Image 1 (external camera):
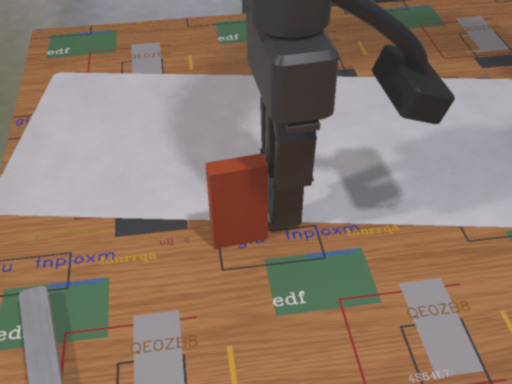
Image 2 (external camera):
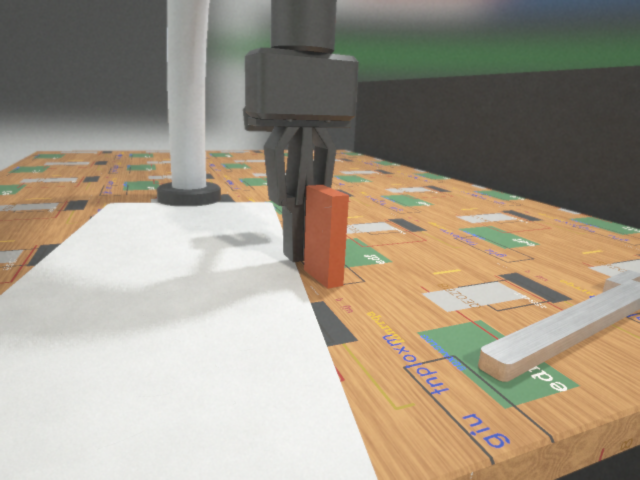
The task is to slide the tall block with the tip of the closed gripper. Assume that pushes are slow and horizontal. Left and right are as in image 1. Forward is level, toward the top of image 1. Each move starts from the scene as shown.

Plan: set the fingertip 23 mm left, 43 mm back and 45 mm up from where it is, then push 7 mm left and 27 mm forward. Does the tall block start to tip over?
Yes

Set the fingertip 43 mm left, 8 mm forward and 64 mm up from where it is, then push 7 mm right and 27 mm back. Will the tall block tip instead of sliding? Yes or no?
Yes
